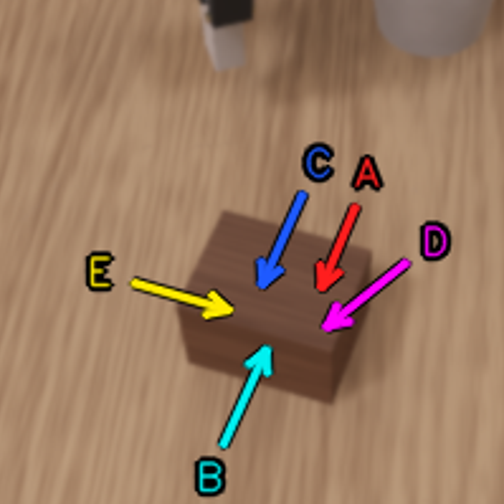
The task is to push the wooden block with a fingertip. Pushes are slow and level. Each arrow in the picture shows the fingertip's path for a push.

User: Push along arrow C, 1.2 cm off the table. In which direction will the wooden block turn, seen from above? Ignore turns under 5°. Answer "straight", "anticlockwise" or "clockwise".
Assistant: anticlockwise

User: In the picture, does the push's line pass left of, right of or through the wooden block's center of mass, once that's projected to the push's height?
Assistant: Left of it

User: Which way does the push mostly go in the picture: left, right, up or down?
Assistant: down

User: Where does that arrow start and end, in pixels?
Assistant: From (302, 194) to (262, 284)
